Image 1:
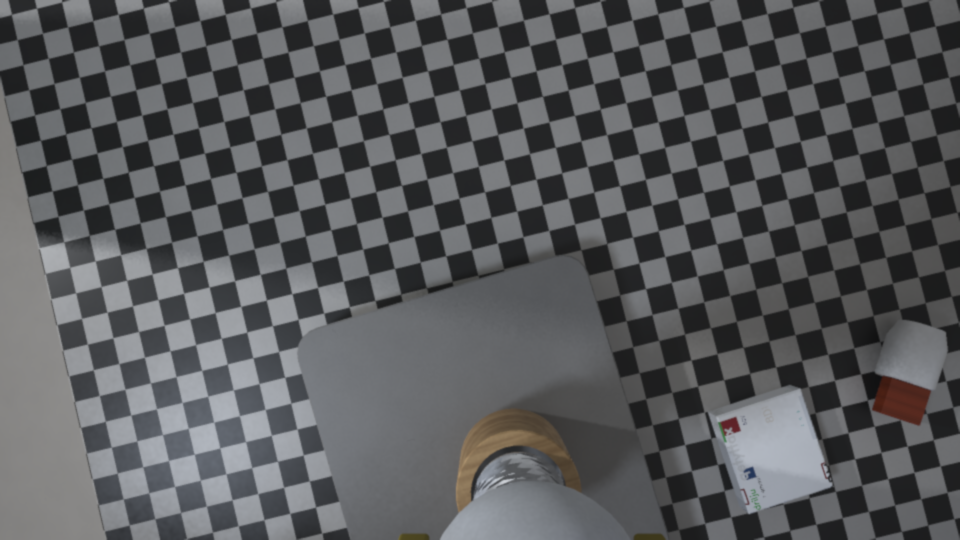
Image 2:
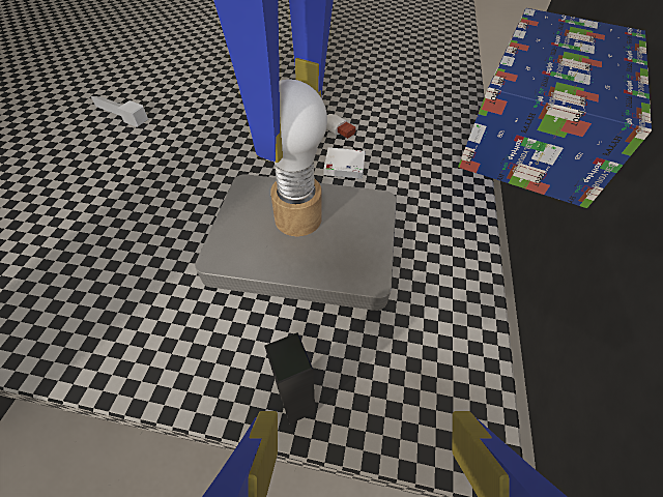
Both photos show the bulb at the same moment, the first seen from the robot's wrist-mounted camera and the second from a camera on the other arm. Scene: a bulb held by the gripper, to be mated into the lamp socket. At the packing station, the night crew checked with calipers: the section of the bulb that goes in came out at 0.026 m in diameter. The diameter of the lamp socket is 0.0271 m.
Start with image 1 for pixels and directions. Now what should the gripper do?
It's lined up and straight, so push it straight in.
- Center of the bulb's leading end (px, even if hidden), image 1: (519, 496)
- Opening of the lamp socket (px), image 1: (518, 493)
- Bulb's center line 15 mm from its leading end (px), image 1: (522, 517)
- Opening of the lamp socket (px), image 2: (296, 190)
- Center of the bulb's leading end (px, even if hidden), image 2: (295, 187)
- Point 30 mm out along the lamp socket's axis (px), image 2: (293, 155)
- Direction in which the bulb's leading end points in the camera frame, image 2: [-0.02, 0.61, 0.79]
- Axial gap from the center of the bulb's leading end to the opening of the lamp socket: 2.2 mm
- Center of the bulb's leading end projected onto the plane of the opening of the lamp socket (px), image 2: (296, 190)
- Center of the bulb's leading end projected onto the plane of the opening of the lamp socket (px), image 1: (518, 493)
